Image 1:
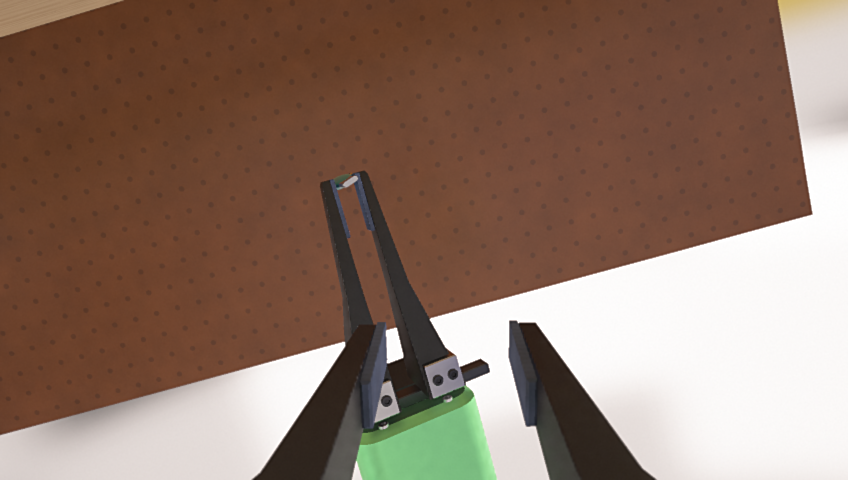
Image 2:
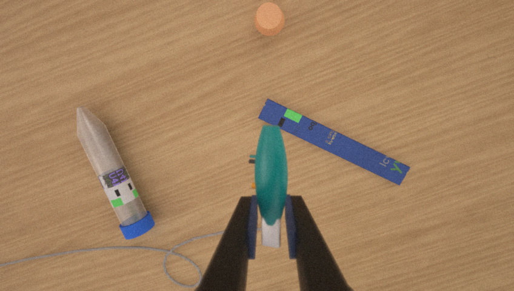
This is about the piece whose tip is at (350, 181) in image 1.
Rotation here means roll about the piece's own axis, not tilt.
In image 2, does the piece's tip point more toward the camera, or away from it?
Away

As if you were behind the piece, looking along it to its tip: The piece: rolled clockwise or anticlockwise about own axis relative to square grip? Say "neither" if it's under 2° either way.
Clockwise

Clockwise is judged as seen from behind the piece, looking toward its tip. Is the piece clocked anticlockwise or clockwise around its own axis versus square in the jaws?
Clockwise
